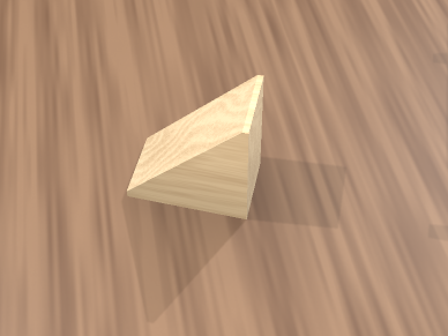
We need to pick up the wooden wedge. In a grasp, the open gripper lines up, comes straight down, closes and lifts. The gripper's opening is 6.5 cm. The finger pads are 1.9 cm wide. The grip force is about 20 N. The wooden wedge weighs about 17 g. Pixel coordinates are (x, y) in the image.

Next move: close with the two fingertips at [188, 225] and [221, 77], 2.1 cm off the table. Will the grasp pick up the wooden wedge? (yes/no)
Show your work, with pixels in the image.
Way in: clear.
The fingers overlap it by 2.1 cm from their tips.
Width at the pads: 2.5 cm
Once gripped, the pads press on it head-on.
Weight: about 17 g
Center of mass: [210, 155], 0.0 cm horizontally from the middle of where it's gripped
The pads can hold that.
Answer: yes
